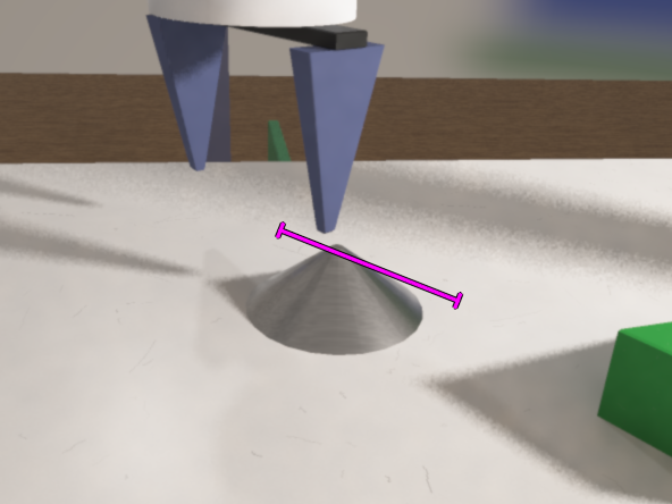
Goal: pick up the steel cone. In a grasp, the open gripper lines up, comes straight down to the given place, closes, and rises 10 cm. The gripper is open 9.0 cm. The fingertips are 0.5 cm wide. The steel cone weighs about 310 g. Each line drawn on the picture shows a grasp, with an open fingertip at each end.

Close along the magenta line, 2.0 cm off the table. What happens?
It slips out of the fingers as they lift.
